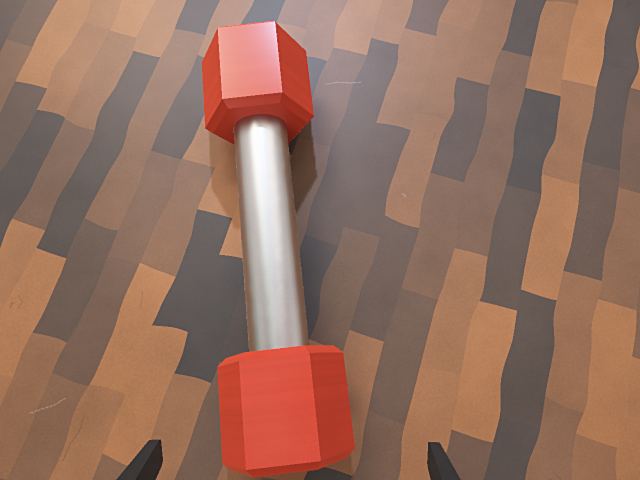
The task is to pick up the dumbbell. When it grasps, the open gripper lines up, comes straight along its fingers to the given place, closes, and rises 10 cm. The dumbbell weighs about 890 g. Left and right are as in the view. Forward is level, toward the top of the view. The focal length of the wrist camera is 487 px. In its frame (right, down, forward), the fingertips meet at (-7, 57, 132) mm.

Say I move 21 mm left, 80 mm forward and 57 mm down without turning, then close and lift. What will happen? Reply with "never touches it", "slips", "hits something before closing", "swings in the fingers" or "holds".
holds

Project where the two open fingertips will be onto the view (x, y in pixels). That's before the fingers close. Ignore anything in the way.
(174, 232) and (341, 232)

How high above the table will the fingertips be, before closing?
20 mm
